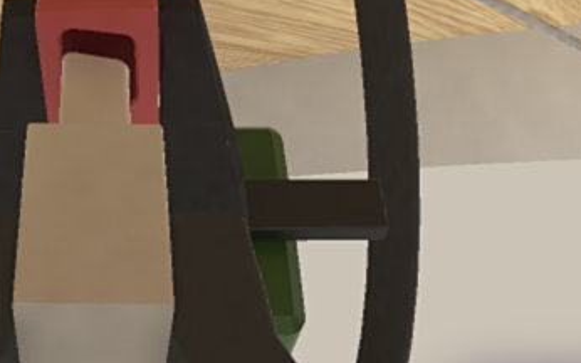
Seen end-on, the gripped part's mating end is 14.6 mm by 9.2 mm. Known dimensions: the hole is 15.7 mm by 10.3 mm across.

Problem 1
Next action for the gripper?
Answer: Roll the gripped part 3.7 degrees anticlockwise, as seen from its rear end. Shift the gripped part 0.7 mm to the right and 2.4 mm toward the viewer. Then push it straight in.
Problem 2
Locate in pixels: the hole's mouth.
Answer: (100, 72)
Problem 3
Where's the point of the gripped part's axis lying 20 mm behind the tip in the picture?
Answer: (94, 189)
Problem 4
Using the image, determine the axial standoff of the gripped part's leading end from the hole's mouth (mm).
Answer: 1.2 mm
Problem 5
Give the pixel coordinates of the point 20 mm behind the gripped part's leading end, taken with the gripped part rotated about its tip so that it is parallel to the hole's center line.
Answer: (94, 189)
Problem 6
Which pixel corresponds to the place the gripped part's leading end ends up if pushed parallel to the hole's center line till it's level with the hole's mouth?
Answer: (95, 85)
